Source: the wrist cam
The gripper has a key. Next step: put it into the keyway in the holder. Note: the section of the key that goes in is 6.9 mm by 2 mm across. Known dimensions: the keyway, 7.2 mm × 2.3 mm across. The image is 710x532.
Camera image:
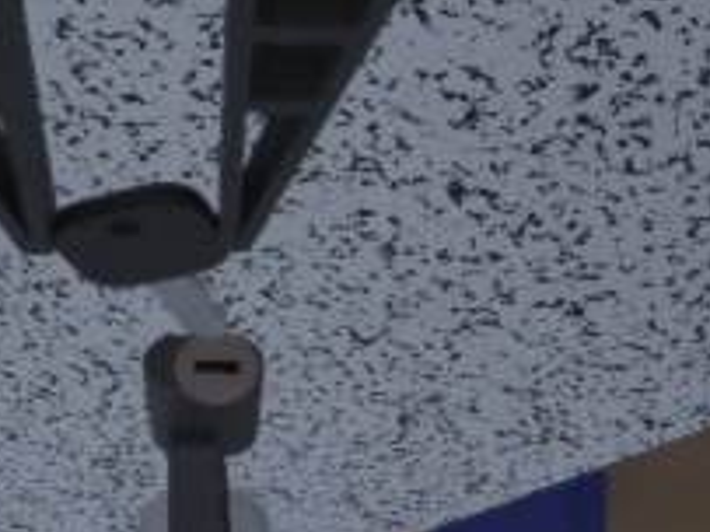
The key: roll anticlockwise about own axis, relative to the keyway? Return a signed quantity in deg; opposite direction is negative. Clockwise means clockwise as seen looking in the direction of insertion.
4

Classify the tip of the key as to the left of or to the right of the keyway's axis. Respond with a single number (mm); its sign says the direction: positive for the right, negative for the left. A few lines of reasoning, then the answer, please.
Tip at [217, 330], keyway at [216, 367]
Gap along the axis ≈ 12.8 mm
Pushed straight in, it lands at [216, 367]
Its miss has a component of 0.0 px to the right
Scale that way ≈ 6.42 px/mm
Offset = 0.0 / 6.42 = 0.0 mm
Final answer: 0.0

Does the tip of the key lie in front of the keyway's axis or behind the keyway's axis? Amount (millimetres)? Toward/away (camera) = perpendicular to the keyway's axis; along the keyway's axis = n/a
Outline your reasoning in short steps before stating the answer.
Tip at [217, 330], keyway at [216, 367]
Gap along the axis ≈ 12.8 mm
Pushed straight in, it lands at [216, 367]
Its miss has a component of 0.7 px toward the viewer
Scale that way ≈ 5.75 px/mm
Offset = 0.7 / 5.75 = 0.1 mm
Final answer: 0.1 mm in front

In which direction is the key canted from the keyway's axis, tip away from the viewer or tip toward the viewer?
Away

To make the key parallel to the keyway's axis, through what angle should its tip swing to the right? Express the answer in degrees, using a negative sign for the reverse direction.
-18

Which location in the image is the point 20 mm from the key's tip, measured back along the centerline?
[170, 273]

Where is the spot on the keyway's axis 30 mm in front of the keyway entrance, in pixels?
[217, 269]

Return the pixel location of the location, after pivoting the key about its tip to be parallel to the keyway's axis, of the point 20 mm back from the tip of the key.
[217, 259]

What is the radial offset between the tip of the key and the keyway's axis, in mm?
0.1
